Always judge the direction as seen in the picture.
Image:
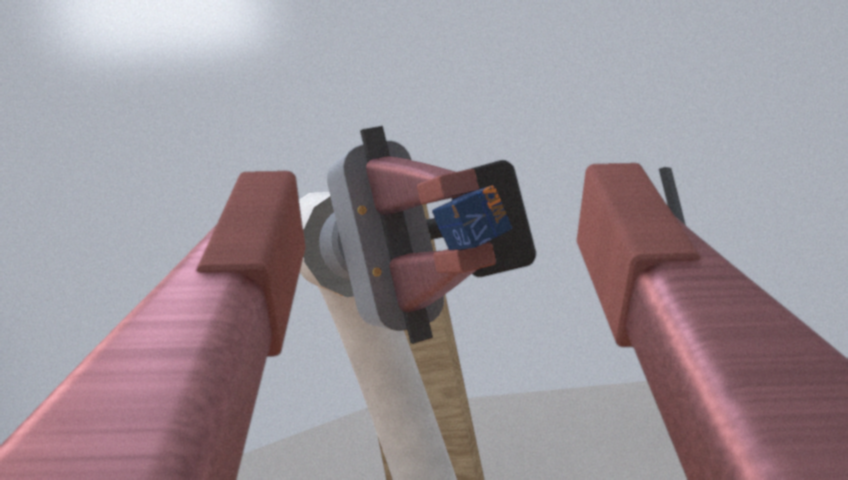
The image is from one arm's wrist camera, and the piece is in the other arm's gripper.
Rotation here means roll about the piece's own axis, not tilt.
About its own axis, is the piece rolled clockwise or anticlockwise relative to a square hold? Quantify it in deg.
anticlockwise, 11.1 degrees
